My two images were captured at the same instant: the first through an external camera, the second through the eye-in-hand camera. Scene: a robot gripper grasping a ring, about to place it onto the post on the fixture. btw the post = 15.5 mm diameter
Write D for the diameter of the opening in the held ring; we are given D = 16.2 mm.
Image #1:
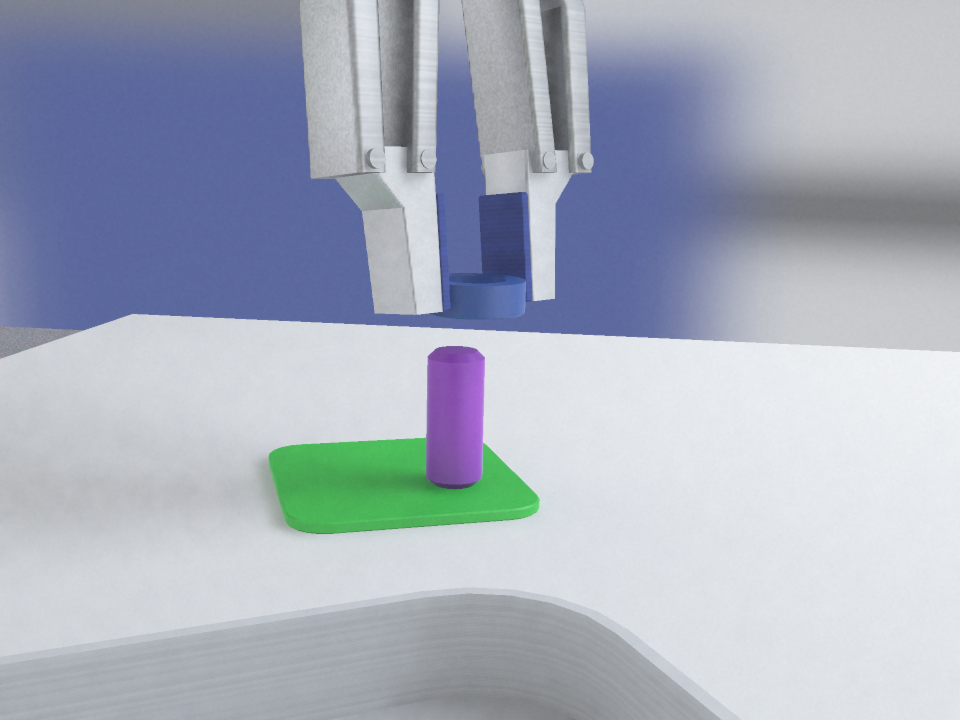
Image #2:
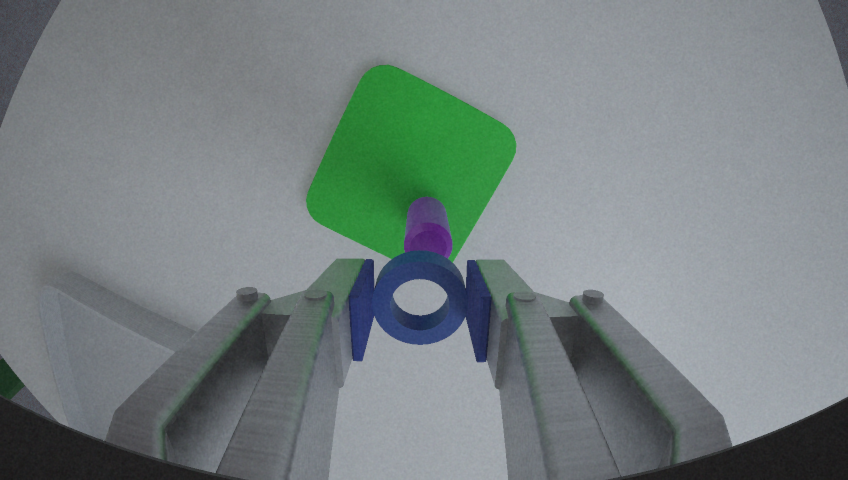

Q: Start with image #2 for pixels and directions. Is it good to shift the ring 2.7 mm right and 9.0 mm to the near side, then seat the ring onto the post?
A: Yes. It's already straight, so go ahead.
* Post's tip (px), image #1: (456, 349)
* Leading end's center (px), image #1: (473, 311)
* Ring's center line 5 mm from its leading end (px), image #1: (474, 292)
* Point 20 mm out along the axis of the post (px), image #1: (457, 275)
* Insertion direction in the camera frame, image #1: [-0.02, 0.98, 0.20]
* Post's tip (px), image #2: (428, 248)
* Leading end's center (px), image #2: (420, 291)
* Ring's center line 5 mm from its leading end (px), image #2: (420, 299)
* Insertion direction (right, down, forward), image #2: [0.01, -0.34, 0.94]
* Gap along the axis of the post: 11.8 mm
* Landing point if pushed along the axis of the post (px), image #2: (420, 274)
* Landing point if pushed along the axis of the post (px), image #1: (472, 356)
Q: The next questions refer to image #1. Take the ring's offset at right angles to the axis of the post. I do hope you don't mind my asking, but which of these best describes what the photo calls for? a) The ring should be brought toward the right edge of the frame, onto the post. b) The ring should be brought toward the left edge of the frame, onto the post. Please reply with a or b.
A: b
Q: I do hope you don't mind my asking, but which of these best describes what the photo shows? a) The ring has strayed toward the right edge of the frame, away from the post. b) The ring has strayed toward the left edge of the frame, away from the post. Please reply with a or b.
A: a
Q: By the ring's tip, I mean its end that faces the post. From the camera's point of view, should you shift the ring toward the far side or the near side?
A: The far side
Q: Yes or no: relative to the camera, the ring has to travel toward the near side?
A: No
